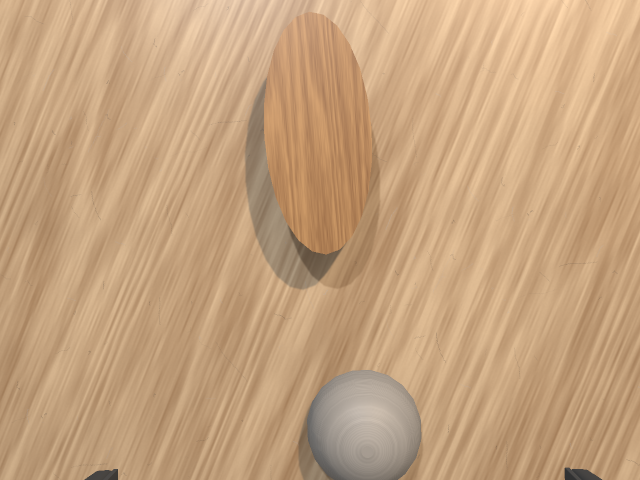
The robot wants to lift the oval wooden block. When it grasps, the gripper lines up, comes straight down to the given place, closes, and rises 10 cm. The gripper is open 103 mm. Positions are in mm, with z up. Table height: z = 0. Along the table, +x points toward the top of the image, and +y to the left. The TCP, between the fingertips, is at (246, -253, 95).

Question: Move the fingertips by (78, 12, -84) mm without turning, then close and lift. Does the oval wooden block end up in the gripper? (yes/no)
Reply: yes
